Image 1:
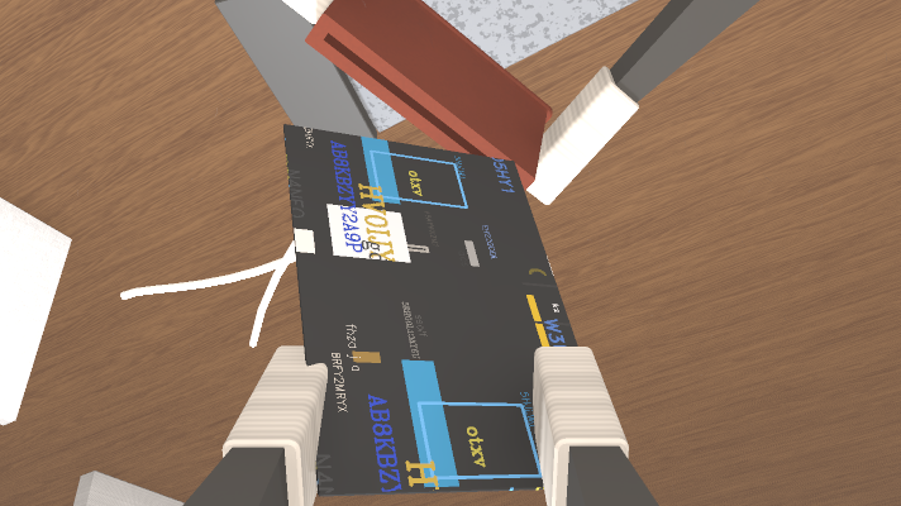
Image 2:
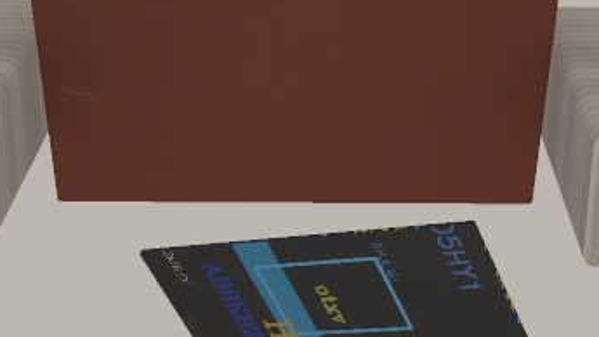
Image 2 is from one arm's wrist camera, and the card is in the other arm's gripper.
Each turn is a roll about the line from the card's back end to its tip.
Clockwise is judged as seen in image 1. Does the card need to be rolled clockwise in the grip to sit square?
no
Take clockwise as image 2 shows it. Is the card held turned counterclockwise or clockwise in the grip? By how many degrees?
counterclockwise, 20°
